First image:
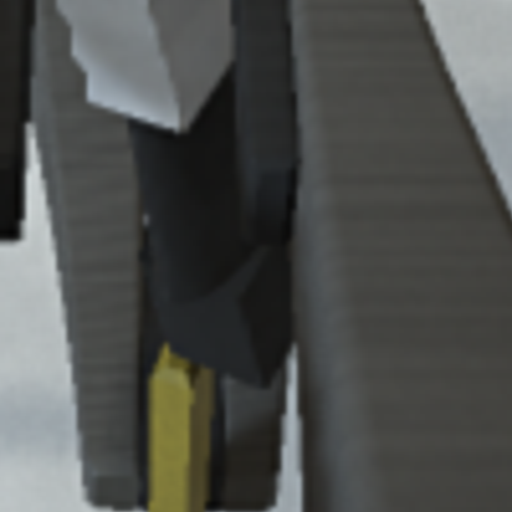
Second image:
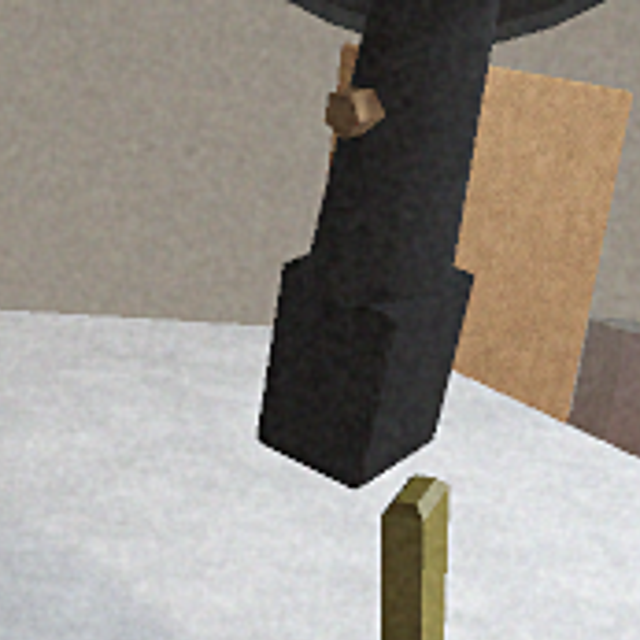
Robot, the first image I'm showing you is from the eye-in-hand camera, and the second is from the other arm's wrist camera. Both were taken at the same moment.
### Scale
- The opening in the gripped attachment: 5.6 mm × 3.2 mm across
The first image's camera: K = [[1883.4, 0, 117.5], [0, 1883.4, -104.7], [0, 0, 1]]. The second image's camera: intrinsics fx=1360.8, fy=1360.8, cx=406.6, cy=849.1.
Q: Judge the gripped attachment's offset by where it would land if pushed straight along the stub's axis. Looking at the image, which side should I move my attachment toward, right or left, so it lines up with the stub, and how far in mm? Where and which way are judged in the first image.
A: Left, 4.5 mm
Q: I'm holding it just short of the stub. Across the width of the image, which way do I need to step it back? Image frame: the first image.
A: To the left.
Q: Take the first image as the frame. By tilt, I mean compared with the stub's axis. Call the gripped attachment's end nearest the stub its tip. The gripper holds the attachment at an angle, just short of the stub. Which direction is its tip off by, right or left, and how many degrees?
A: Right, 12 degrees
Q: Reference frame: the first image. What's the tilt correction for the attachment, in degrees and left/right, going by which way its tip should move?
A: 12° left
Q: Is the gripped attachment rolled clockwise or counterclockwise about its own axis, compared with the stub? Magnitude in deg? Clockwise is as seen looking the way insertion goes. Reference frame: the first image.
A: Clockwise, 10°
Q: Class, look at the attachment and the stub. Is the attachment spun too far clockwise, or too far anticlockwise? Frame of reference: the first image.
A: clockwise
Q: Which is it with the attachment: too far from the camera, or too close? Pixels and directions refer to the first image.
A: Too far from the camera, 0.7 mm.
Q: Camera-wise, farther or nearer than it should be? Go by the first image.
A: Farther
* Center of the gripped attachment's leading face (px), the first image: [251, 314]
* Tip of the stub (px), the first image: [184, 346]
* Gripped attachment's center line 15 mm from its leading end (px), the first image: [214, 180]
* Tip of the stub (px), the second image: [416, 489]
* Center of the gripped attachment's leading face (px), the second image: [346, 442]
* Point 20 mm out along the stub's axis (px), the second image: [422, 163]
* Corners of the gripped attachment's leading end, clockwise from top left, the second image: [251, 441], [337, 394], [436, 442], [356, 494]
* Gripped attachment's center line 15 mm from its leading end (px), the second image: [396, 202]
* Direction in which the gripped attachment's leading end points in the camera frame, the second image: [-0.22, 0.71, 0.67]
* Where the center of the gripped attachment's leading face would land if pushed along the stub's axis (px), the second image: [347, 491]
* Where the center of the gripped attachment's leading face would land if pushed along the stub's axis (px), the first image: [249, 342]
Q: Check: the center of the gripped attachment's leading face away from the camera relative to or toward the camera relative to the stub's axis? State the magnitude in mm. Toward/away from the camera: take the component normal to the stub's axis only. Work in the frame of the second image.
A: Toward, 0.4 mm
